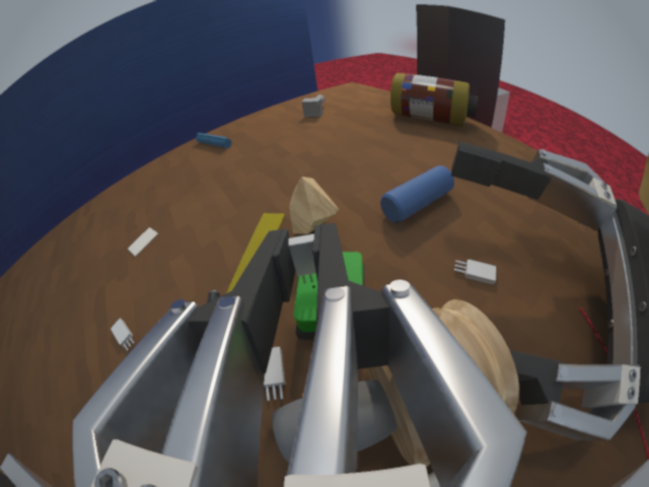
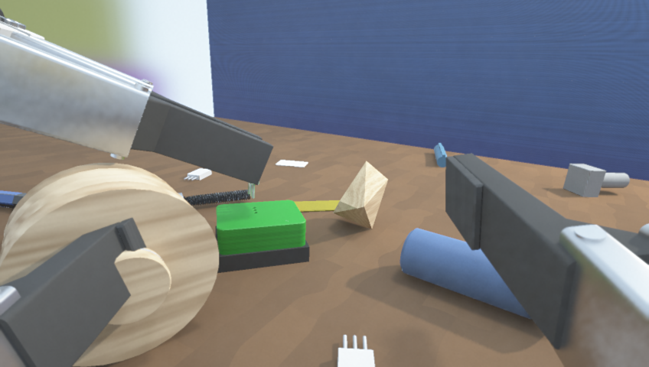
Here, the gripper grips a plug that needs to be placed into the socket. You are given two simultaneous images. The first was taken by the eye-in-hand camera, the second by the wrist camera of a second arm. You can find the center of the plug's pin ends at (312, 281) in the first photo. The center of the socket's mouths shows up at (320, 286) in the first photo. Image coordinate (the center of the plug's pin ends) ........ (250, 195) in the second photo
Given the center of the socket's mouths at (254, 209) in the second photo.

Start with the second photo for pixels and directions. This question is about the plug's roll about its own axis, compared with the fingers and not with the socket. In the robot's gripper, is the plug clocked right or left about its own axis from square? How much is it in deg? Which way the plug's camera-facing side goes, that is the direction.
Right, 5°
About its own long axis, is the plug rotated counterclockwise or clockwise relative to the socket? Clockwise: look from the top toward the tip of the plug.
Counterclockwise
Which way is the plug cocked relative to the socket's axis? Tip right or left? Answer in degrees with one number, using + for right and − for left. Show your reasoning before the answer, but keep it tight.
Tip at (250, 195)
10 mm back along its center line: (251, 177)
If it were straight, that would be at (250, 177)
The difference has a component of 1.5 px right
At about 1.96 px/mm, that's 1.5 / 1.96 = 0.8 mm
Its top leans asin(0.8 / 10) = 5° that way, so its tip points left
Answer: -5
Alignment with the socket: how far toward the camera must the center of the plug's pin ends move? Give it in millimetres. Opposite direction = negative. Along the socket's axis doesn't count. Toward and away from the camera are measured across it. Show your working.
The second photo: tip at (250, 195), socket at (254, 209)
The first photo: tip at (312, 281), socket at (320, 286)
Let g be the gap along the axis, d the offset away from the second photo's camera, and s the offset to the right in the second photo
s ≈ -1.8 mm
In the second photo it looks 7.6 mm out along the axis: 0.93 g + 0.37 d = 7.6
In the first photo it looks -3.3 mm across the axis (right is positive): -0.93 d + 0.36 s = -3.3
Solving: g = 7.0 mm, d = 2.9 mm
Answer: 2.9
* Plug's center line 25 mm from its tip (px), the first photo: (303, 244)
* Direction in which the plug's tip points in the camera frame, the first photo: [0.12, 0.72, 0.68]
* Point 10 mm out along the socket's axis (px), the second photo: (254, 192)
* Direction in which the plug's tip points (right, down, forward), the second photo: [-0.11, 0.95, 0.30]
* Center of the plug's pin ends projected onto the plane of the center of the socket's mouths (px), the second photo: (251, 208)
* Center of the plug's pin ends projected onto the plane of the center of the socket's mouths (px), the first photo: (314, 289)
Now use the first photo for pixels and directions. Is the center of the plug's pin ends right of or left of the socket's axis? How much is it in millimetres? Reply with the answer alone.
Left, 3.4 mm
